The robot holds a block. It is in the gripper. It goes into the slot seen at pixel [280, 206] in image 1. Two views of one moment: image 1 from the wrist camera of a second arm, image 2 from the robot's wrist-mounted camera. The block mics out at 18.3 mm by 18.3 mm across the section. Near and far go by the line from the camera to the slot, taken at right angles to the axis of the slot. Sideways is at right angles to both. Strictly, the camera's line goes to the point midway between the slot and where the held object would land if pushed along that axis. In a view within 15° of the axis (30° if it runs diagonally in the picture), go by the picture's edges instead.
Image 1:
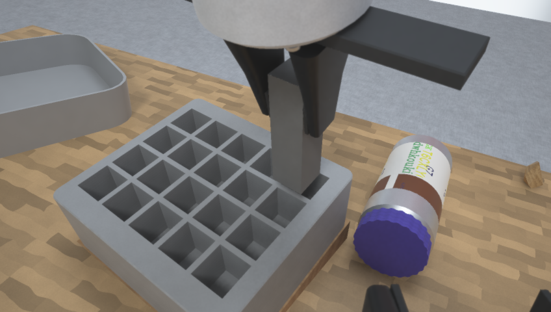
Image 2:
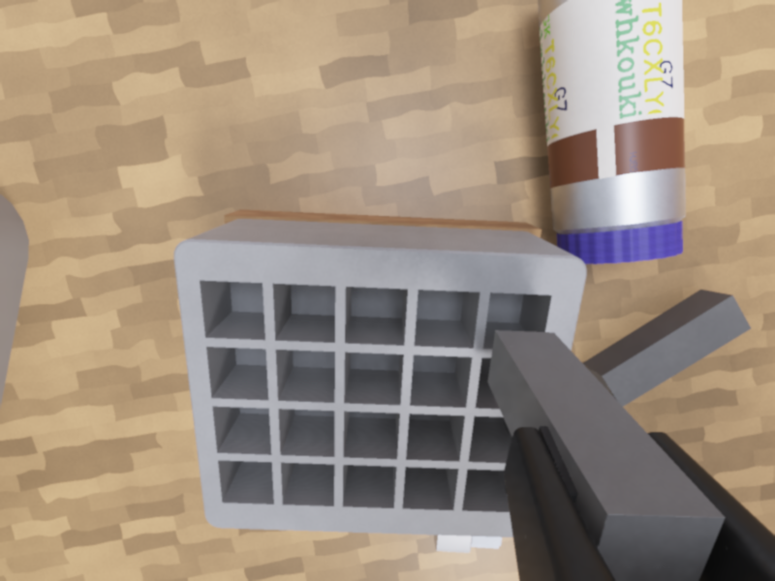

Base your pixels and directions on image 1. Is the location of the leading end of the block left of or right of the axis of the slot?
Right
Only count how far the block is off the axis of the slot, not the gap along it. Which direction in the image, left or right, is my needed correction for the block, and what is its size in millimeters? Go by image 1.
Left, 8.4 mm
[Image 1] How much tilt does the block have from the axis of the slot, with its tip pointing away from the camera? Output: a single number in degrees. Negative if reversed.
1
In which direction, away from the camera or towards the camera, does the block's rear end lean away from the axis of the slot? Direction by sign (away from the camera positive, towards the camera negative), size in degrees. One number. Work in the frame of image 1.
-1
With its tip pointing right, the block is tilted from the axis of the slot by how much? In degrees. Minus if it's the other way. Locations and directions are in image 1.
0
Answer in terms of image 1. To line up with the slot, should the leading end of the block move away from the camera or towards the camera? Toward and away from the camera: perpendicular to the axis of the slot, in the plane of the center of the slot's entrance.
Towards
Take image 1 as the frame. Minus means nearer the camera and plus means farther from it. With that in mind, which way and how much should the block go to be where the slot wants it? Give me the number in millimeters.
-13.1 mm
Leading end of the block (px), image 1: (296, 176)
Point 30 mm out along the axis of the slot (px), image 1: (280, 167)
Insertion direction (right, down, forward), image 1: [0.02, 0.72, 0.69]
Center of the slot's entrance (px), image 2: (507, 384)
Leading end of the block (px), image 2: (520, 357)
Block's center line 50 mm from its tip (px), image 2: (599, 479)
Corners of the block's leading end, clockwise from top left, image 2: (495, 330), (554, 332), (543, 383), (487, 381)
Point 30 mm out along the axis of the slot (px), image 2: (537, 441)
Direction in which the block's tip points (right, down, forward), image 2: [-0.01, -0.33, 0.94]
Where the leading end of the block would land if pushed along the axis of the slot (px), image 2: (510, 344)
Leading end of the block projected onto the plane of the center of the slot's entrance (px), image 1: (296, 188)
